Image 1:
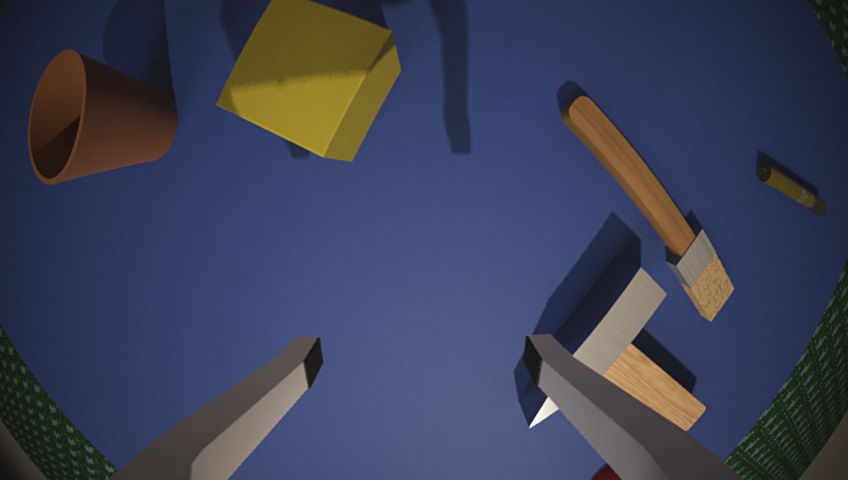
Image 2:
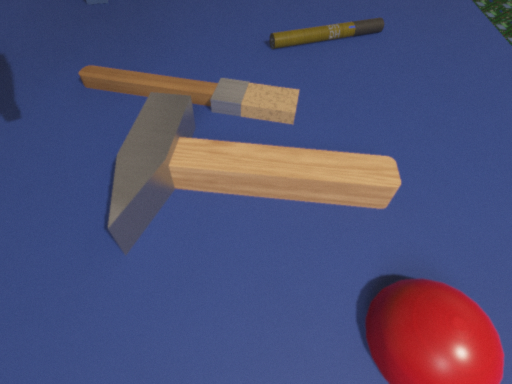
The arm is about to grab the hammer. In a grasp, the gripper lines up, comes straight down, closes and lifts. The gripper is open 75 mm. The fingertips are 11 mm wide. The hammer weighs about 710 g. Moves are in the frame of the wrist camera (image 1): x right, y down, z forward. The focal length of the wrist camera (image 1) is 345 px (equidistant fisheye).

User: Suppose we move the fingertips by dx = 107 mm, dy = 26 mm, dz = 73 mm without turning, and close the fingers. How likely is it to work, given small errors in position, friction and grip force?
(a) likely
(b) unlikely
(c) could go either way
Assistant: c
